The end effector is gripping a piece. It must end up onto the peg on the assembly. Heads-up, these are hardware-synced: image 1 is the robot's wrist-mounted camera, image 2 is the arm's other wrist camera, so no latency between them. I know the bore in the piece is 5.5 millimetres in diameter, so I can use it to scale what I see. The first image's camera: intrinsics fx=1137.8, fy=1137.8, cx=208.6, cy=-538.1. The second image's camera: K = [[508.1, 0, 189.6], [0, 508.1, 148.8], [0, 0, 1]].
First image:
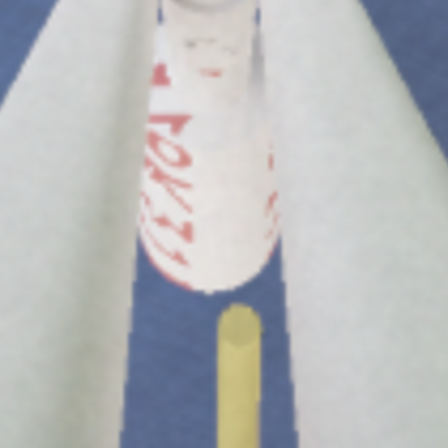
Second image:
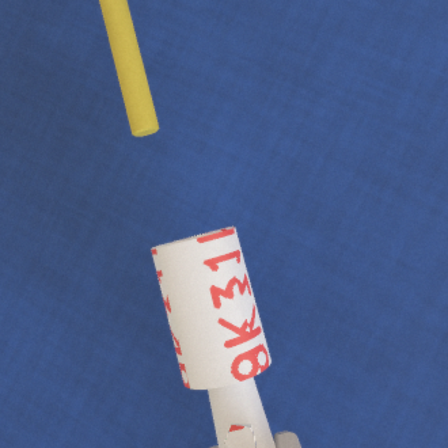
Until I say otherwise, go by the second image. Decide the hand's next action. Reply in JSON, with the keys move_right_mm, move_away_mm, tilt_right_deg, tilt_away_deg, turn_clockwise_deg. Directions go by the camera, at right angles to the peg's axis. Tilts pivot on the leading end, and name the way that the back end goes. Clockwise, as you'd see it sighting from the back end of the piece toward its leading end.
{"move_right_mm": -3.6, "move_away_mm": -0.1, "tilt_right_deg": 0, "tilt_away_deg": 0, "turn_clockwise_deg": 0}
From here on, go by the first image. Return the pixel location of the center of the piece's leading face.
(209, 215)
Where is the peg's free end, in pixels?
(239, 326)
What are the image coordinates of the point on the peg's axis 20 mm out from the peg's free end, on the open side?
(241, 224)
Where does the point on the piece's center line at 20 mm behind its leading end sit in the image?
(209, 97)
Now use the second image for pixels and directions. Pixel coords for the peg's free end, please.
(146, 133)
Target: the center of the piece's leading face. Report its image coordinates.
(192, 236)
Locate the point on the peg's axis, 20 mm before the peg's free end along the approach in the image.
(173, 240)
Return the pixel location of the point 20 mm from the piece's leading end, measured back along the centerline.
(222, 350)
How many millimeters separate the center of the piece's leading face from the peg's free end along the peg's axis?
20 mm
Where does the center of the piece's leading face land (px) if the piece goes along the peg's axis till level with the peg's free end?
(165, 128)
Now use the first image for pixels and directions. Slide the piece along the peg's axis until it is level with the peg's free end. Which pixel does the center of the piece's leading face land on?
(209, 320)
